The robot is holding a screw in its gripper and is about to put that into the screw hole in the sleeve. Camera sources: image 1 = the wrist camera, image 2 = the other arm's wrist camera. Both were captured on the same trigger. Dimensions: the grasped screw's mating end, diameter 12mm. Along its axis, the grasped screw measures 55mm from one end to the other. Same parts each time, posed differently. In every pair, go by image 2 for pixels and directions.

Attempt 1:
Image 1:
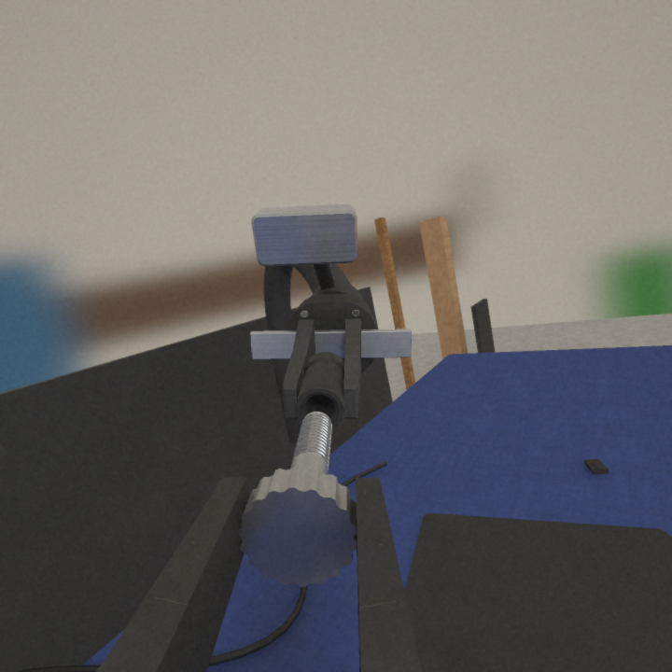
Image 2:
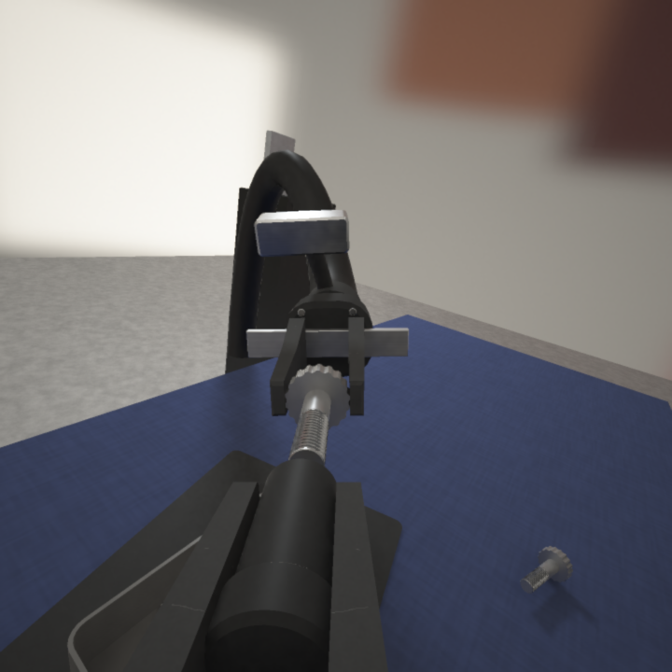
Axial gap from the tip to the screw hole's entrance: 11.8 mm

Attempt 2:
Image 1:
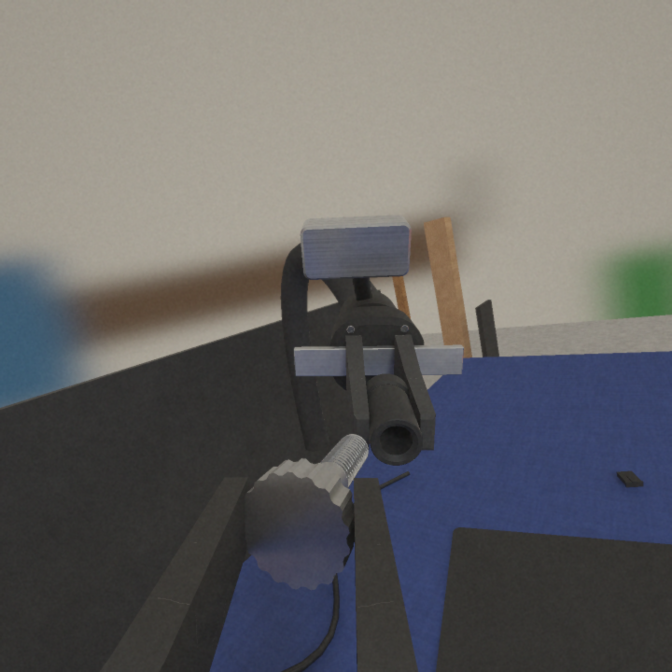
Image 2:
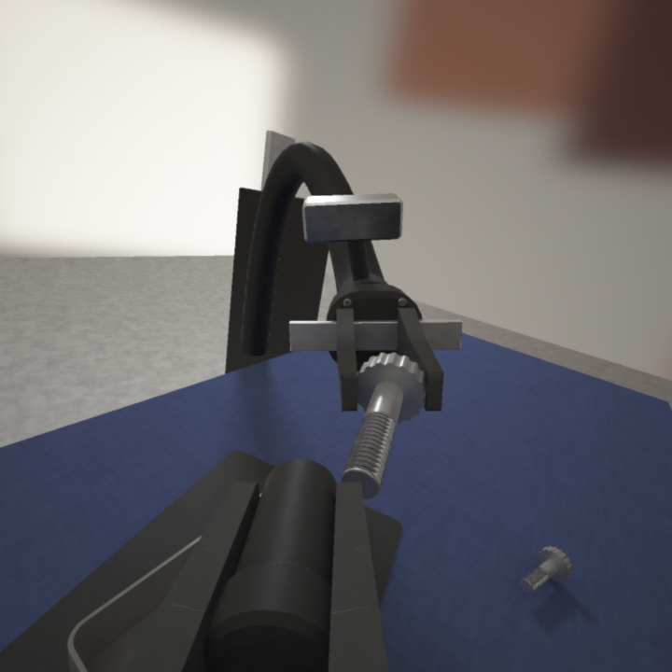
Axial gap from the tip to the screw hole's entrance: 2.9 mm
